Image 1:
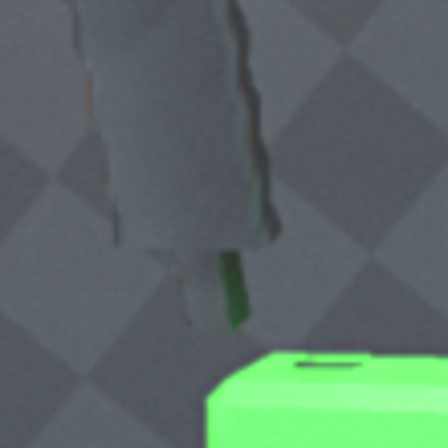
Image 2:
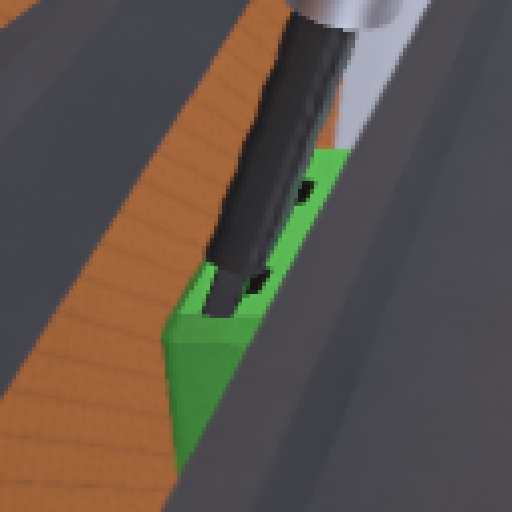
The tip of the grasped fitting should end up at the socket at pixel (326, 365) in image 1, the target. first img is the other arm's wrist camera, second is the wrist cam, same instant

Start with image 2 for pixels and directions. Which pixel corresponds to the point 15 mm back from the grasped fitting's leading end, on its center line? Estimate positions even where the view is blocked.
[276, 156]
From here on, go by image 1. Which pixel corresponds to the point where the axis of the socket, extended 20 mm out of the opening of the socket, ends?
[320, 101]
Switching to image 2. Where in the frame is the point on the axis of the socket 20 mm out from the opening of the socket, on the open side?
[228, 72]
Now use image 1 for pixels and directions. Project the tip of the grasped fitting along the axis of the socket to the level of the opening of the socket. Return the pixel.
[216, 363]
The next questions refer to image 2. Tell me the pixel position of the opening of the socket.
[248, 280]
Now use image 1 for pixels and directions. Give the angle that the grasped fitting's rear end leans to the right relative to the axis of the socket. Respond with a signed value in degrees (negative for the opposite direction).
-7
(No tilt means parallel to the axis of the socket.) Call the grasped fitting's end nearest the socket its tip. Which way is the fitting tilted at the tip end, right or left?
Right
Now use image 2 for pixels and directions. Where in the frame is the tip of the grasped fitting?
[222, 303]
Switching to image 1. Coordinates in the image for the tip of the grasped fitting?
[215, 323]
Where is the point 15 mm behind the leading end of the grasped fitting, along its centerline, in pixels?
[182, 143]
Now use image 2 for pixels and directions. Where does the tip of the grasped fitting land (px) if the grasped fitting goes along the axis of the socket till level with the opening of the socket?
[226, 336]
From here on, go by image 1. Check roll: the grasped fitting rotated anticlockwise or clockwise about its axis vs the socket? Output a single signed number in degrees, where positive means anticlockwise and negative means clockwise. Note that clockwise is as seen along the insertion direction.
0
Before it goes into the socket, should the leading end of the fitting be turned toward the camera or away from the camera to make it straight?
toward
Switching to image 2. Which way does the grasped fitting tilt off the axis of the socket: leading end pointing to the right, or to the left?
Left
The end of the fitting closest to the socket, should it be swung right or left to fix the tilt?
It should be swung right.
